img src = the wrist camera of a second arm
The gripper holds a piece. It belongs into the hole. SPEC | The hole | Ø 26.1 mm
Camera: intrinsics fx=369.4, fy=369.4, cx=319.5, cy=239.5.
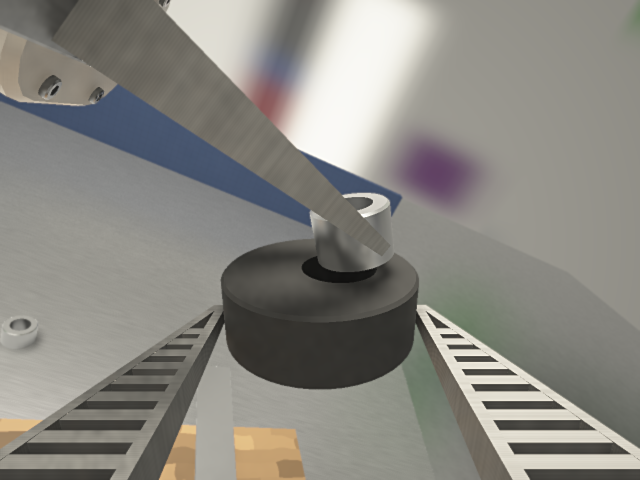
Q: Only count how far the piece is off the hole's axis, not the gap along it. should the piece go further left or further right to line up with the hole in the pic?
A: further left

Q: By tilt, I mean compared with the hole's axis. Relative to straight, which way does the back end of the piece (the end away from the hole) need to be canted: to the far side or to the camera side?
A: Far side

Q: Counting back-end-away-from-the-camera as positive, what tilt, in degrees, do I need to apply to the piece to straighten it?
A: 4 degrees

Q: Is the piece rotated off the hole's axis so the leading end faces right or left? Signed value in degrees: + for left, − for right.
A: -9

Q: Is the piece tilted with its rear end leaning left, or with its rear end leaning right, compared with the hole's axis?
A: Left

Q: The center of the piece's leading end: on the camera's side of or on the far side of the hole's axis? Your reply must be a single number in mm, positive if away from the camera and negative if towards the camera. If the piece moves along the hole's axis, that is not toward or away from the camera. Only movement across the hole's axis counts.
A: -2.1

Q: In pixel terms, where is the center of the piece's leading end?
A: (355, 253)

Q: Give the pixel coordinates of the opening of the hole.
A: (338, 266)

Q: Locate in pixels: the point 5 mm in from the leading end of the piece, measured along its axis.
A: (353, 240)

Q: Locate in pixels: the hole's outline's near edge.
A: (337, 283)

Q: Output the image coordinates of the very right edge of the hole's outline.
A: (376, 268)

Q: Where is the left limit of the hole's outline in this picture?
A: (301, 265)

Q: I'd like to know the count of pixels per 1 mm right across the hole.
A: 2.9

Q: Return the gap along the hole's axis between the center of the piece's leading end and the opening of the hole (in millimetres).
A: 5.8 mm

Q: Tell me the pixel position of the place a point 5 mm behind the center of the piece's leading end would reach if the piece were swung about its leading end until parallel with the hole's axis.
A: (356, 239)

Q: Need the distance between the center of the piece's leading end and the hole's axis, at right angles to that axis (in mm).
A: 6.0 mm
